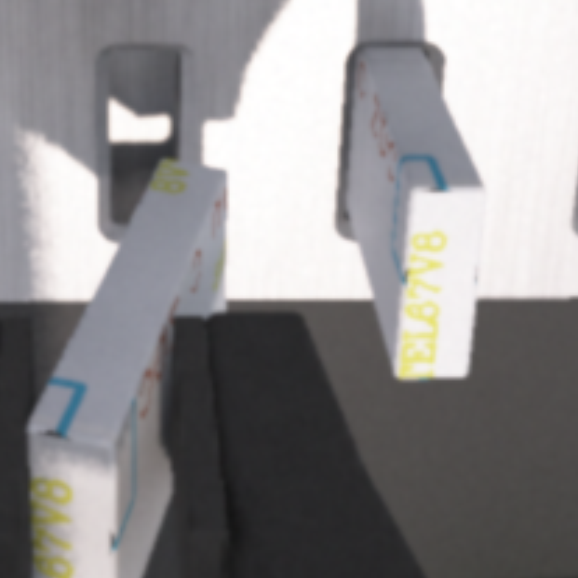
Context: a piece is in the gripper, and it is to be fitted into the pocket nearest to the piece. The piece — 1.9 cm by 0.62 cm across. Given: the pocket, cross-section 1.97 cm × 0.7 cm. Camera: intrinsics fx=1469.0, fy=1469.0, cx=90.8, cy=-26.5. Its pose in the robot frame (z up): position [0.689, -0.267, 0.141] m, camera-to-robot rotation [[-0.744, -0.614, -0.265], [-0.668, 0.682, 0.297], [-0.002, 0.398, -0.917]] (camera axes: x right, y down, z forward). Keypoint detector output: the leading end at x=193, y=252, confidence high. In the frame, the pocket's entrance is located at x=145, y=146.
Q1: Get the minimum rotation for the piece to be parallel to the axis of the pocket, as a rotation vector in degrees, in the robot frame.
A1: [12, -12, 0]
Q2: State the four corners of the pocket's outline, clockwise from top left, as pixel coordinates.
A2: x=109, y=56, x=182, y=55, x=179, y=232, x=110, y=232
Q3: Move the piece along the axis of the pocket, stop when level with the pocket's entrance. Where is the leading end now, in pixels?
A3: x=184, y=170
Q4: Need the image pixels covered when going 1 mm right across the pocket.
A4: 10.2
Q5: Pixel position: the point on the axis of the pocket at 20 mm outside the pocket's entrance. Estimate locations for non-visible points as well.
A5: x=153, y=265
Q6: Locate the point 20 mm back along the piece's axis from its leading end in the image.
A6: x=133, y=396
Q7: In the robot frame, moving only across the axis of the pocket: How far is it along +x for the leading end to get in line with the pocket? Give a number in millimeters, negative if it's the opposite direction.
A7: +4.7
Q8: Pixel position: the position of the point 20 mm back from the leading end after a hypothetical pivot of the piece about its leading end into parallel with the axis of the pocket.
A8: x=209, y=401
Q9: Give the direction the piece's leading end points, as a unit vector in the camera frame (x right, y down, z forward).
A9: [0.29, -0.39, 0.87]
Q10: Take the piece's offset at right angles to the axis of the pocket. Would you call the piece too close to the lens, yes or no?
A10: No
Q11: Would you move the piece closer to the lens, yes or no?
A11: Yes
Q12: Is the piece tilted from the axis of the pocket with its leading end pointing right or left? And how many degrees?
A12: 17° right
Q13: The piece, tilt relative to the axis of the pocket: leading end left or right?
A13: Right
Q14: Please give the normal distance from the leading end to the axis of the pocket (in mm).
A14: 4.7
